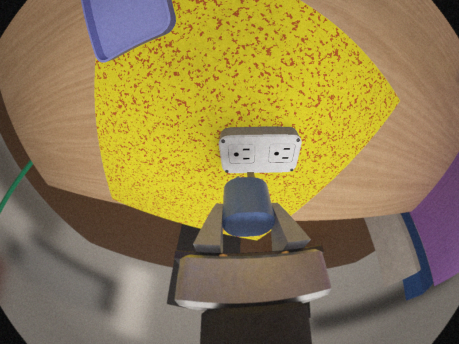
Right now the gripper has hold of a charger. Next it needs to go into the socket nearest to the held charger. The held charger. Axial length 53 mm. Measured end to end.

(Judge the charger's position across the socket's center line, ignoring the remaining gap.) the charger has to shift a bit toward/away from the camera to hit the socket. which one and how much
away, 3.0 mm
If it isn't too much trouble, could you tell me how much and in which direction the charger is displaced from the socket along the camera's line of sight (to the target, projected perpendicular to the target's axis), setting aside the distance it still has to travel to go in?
3.0 mm toward the camera
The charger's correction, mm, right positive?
-2.3 mm
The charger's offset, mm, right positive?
2.3 mm
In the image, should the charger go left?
Yes
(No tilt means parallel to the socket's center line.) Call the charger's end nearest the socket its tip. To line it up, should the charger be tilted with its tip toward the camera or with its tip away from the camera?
Tilt it 5° with its tip toward the camera.
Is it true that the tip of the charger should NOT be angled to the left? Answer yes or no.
yes
